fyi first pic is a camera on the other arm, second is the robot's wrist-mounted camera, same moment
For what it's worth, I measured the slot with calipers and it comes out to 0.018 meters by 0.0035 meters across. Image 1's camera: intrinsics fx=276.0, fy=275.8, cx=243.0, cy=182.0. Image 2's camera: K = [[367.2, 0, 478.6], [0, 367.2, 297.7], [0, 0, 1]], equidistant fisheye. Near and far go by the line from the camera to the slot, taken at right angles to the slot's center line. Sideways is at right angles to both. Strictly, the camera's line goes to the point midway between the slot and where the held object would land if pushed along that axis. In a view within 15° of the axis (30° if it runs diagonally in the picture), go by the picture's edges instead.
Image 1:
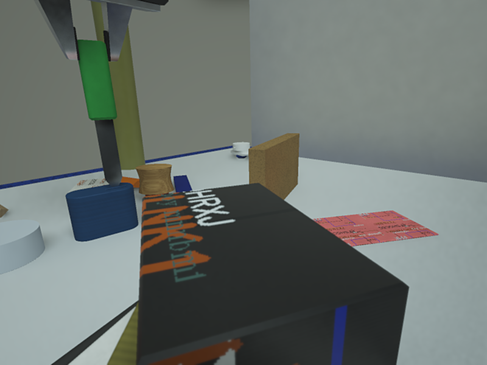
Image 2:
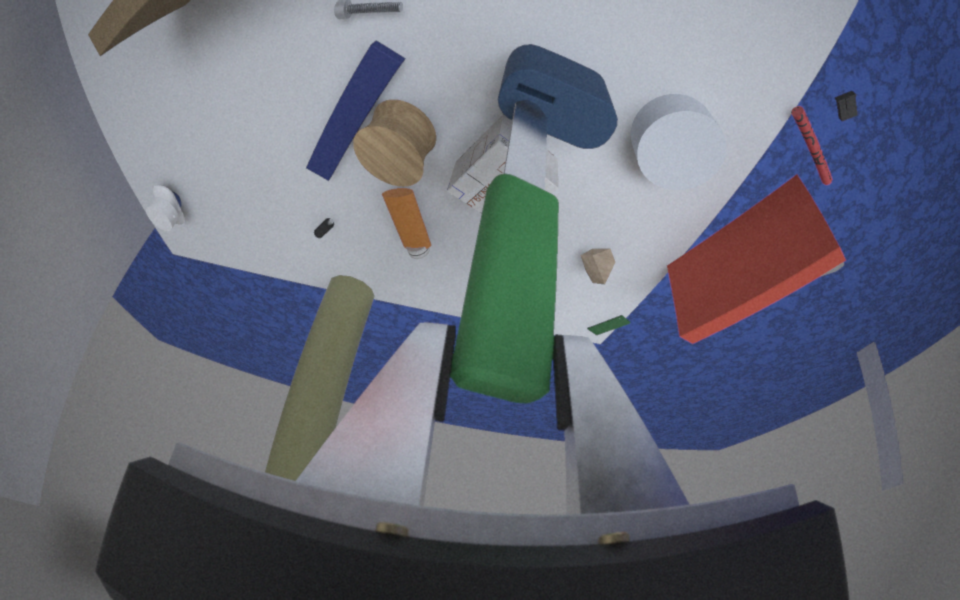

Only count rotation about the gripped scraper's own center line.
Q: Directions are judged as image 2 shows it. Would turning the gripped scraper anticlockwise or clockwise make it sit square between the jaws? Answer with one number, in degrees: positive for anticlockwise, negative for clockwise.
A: 22

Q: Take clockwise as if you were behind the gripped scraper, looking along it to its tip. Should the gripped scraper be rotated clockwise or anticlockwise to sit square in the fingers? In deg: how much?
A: 22° anticlockwise
